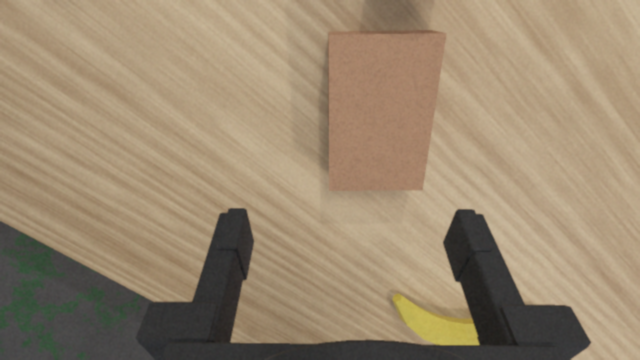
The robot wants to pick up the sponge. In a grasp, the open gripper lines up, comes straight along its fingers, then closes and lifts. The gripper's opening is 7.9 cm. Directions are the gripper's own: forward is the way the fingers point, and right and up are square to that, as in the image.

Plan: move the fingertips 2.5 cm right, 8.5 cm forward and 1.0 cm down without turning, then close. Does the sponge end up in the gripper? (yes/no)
yes
